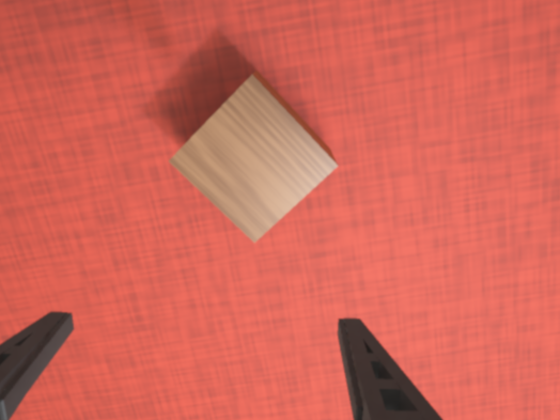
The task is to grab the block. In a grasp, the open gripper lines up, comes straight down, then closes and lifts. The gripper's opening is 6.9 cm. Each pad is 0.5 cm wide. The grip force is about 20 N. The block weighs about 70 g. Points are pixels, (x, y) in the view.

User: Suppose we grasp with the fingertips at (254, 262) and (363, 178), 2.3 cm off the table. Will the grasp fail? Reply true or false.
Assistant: true
